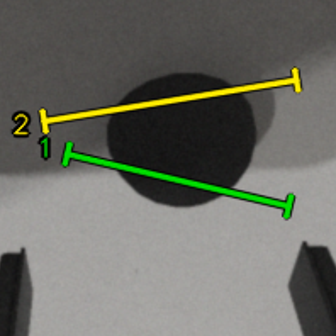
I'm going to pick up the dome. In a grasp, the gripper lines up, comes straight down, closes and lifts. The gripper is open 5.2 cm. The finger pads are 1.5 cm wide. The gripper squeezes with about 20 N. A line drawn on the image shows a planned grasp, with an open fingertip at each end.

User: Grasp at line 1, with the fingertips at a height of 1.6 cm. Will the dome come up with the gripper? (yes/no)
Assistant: no
